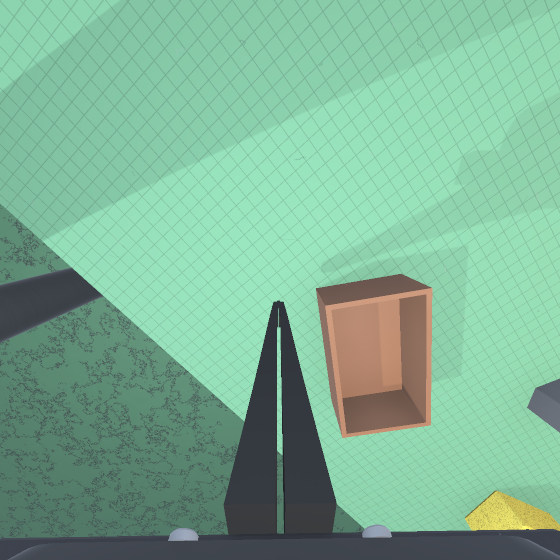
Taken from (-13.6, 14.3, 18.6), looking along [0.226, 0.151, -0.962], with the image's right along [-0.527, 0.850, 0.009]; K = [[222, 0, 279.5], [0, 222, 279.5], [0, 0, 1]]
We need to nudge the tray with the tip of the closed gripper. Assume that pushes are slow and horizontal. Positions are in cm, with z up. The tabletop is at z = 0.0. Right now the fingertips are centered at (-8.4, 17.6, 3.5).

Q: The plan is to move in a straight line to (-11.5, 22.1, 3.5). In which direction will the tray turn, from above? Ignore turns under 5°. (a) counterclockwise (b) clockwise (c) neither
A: b

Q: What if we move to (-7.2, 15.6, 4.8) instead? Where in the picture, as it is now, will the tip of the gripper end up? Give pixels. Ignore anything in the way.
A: (244, 312)

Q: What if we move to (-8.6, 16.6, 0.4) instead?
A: (269, 283)

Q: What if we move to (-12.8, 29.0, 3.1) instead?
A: (432, 329)
